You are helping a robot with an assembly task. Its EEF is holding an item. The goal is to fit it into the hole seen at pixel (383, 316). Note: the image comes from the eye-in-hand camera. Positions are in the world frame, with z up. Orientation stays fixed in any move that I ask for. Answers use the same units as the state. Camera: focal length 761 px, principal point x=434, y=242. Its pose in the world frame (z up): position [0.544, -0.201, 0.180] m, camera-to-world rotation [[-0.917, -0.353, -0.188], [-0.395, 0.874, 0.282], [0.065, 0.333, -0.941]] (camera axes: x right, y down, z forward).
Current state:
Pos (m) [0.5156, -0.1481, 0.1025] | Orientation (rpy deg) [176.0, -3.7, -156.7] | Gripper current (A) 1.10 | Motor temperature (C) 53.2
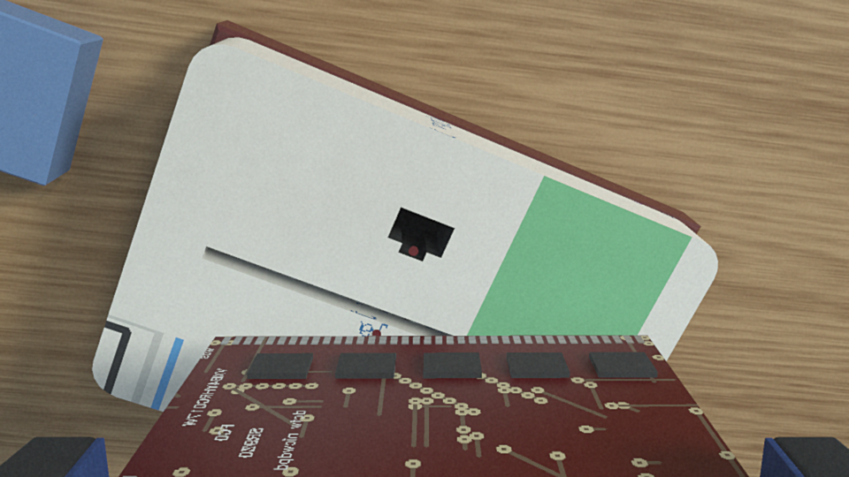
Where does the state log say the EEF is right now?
[0.5156, -0.1481, 0.1025]
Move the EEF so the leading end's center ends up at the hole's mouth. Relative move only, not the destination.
[0.0053, 0.0100, -0.0252]
